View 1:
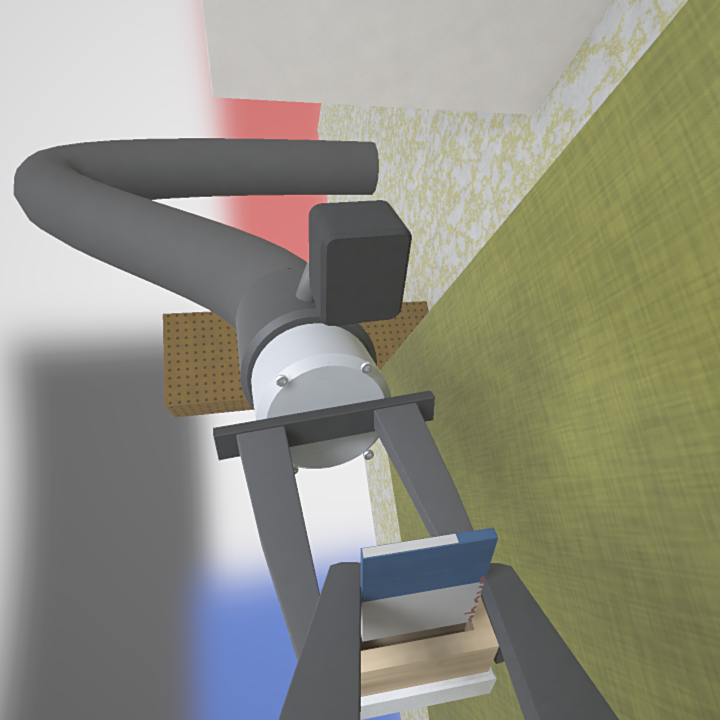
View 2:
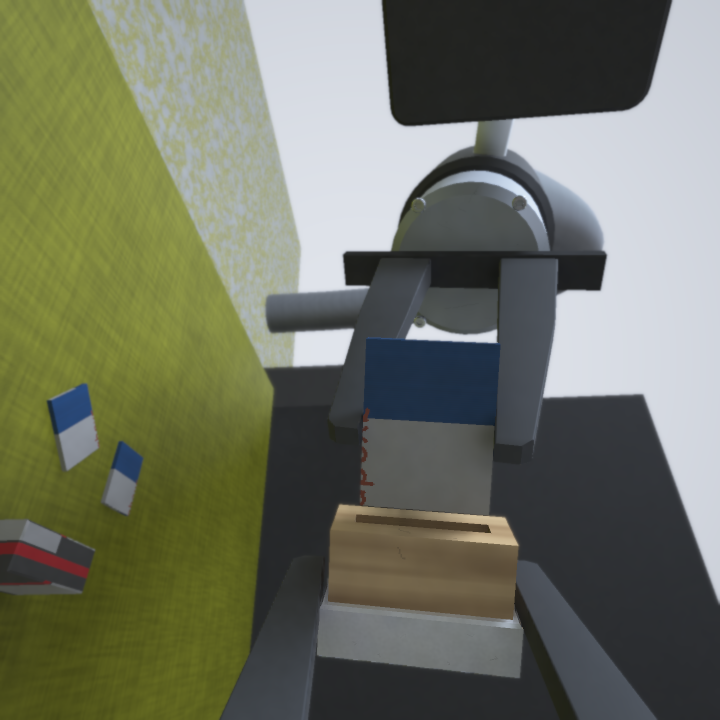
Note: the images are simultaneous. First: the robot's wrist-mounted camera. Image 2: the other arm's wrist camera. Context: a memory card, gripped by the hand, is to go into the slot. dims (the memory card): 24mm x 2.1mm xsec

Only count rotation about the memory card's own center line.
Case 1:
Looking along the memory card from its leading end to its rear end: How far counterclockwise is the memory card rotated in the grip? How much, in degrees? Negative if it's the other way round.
-10

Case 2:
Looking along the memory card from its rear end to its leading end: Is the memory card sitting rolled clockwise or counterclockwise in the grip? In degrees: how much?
counterclockwise, 10°

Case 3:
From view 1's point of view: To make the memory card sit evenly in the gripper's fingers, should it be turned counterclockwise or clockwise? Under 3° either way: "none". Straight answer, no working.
clockwise

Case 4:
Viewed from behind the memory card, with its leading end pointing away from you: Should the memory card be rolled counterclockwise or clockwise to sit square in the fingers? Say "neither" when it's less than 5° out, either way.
clockwise
